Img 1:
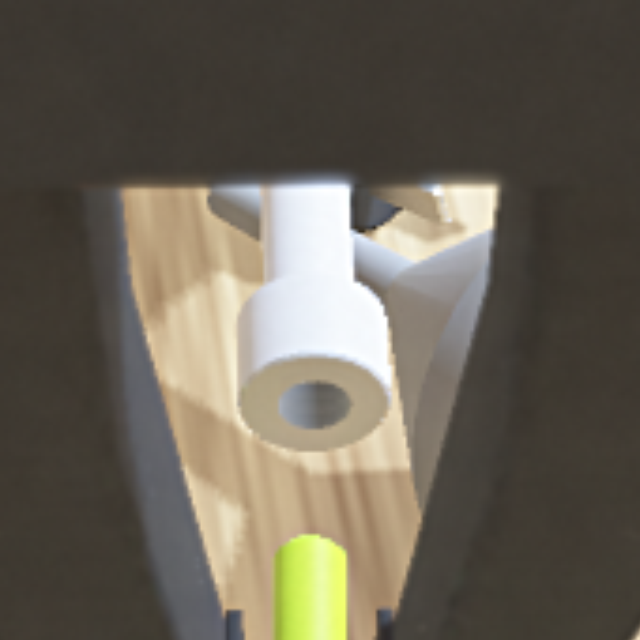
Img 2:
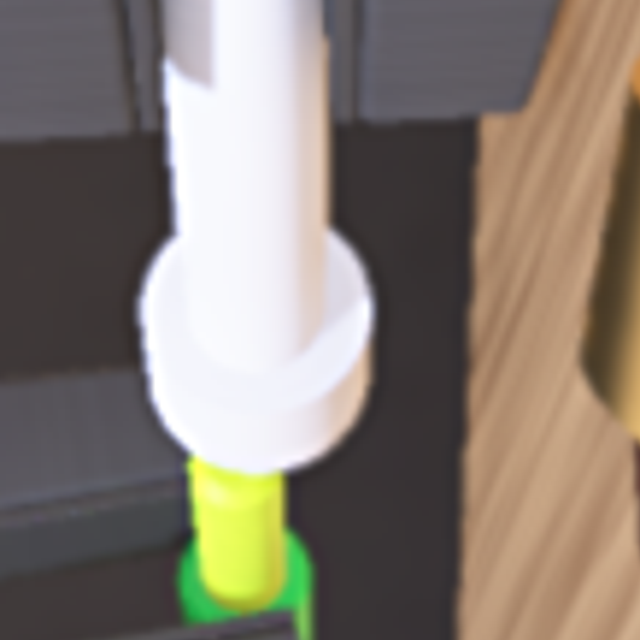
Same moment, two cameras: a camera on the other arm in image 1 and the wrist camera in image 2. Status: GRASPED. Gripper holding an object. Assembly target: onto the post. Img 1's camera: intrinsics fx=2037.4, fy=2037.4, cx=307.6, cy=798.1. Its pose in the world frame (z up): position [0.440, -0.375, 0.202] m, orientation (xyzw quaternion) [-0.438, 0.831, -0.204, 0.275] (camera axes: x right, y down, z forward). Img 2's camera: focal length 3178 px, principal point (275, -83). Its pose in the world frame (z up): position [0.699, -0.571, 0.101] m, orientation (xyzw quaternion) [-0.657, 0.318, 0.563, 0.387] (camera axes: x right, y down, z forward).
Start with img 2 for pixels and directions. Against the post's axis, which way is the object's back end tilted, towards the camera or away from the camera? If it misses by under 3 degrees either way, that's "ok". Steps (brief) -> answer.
If it were straight, the object would be seen about 21° from end-on
It's seen about 23° from end-on
Its back end leans 23 - 21 = 2° away from the camera, so its leading end points towards the camera
Answer: ok
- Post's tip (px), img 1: (309, 550)
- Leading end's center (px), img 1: (314, 405)
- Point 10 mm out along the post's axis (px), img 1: (309, 455)
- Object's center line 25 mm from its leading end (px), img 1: (304, 198)
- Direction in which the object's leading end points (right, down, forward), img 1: [0.04, 0.87, -0.48]
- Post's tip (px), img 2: (236, 460)
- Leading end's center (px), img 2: (259, 369)
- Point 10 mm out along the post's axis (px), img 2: (232, 408)
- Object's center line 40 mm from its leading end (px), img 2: (245, 61)
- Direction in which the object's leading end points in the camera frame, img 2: [0.01, 0.52, 0.85]
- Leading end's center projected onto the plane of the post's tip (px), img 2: (264, 462)
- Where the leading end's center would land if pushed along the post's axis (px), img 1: (315, 563)

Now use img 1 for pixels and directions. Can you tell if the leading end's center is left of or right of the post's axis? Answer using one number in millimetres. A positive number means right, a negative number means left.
+0.4
